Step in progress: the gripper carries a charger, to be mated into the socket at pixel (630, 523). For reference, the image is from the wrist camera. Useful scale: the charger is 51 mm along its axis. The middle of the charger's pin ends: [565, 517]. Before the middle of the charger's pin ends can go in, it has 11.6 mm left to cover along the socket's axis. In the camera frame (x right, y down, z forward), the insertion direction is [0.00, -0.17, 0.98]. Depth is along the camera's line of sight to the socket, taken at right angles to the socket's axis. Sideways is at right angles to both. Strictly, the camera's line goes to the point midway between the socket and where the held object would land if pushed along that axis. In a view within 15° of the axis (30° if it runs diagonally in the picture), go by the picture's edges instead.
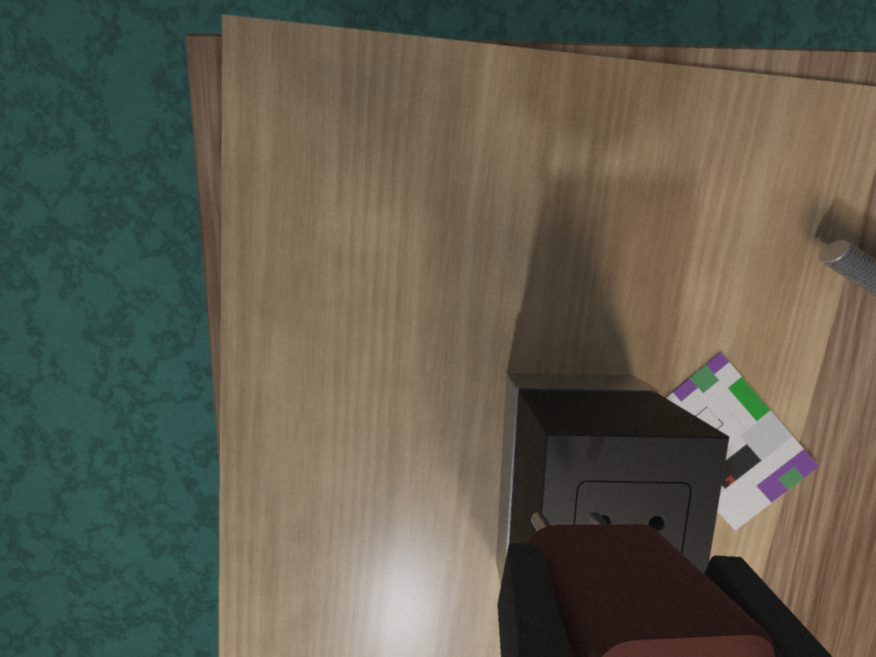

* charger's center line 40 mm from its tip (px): [649, 627]
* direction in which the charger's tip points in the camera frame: [-0.12, -0.12, 0.98]
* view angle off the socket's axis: 43°
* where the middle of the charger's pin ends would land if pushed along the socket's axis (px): [554, 495]
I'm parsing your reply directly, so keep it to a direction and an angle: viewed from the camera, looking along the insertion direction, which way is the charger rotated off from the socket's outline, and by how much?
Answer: clockwise 3°
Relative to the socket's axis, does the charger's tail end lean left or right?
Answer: right
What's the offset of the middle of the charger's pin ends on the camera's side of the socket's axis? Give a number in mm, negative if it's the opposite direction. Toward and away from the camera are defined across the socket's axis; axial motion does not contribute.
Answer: 24
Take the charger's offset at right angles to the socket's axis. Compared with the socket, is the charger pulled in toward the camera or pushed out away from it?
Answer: Pulled in
